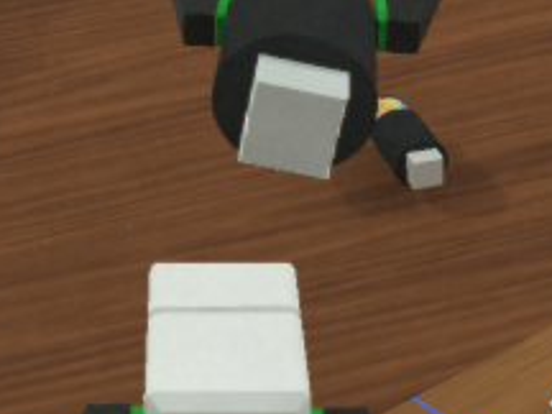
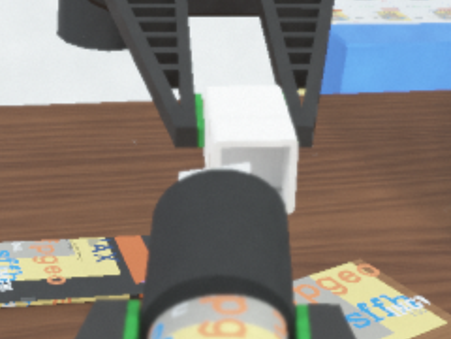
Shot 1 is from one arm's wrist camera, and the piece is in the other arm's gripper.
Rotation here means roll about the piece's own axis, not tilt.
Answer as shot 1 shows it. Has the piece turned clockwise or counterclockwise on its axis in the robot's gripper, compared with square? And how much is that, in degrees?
10° clockwise

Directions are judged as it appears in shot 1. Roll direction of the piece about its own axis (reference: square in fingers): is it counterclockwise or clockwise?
clockwise

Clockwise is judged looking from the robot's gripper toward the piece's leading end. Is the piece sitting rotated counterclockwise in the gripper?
yes
